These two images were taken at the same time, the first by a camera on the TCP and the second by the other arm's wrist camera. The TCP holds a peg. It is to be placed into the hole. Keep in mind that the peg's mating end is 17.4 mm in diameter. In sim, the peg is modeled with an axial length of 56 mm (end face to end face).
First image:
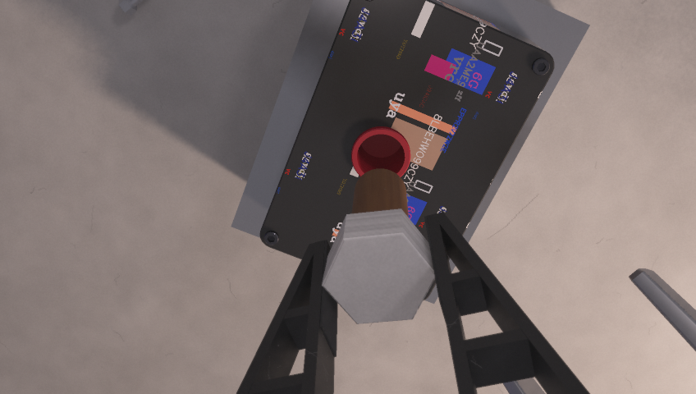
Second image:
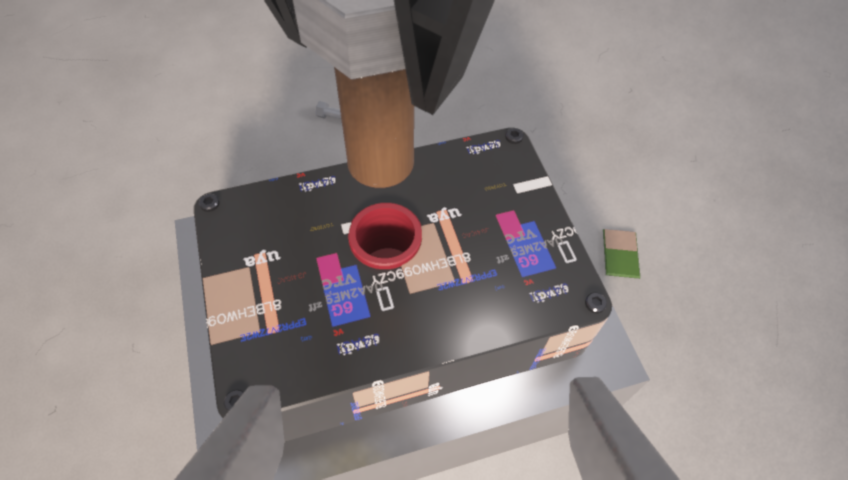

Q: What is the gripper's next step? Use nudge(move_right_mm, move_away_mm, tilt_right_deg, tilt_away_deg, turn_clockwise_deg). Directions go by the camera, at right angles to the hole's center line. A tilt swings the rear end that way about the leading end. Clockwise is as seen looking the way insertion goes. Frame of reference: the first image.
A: nudge(0.0, 0.0, 0, 0, 0)
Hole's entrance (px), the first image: (380, 157)
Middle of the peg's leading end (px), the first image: (380, 192)
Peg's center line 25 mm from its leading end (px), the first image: (379, 225)
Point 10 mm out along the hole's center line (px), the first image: (380, 166)
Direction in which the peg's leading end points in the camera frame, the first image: [0.05, -0.40, 0.91]
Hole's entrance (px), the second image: (385, 232)
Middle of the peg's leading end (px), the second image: (380, 160)
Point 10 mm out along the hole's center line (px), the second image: (384, 214)
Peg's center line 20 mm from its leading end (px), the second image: (377, 106)
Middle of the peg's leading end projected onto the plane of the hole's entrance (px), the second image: (385, 232)
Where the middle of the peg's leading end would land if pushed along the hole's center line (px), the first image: (380, 157)
